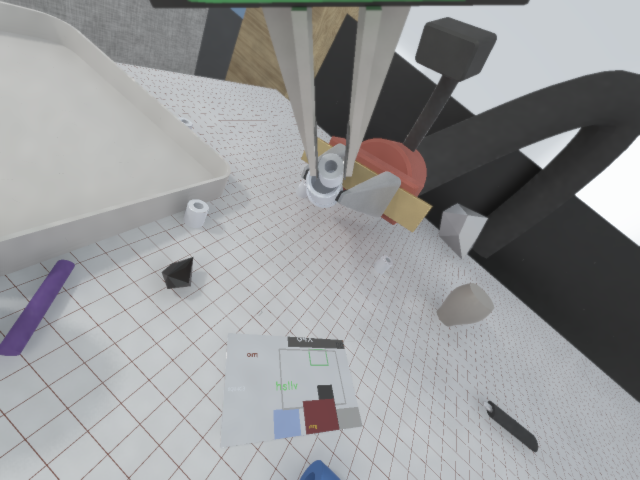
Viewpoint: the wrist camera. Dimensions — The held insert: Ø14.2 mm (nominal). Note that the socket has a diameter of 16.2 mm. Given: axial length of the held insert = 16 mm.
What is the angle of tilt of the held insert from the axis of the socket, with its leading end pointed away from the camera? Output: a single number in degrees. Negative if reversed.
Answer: 1
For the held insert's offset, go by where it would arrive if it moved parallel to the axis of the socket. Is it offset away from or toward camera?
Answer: Away
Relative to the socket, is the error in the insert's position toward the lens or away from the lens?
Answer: Away from the lens
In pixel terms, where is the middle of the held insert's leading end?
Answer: [331, 175]
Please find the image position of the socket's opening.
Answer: [324, 180]
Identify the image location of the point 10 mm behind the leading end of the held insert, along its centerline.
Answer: [331, 170]
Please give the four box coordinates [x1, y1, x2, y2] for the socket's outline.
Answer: [310, 166, 337, 193]
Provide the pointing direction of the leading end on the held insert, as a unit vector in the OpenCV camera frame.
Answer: [0.06, 0.05, 1.00]
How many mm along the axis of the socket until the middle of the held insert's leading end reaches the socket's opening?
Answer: 3.4 mm
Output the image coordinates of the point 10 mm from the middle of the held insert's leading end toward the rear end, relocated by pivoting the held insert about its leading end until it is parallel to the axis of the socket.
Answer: [331, 170]
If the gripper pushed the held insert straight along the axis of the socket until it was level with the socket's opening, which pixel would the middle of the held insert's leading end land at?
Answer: [331, 177]
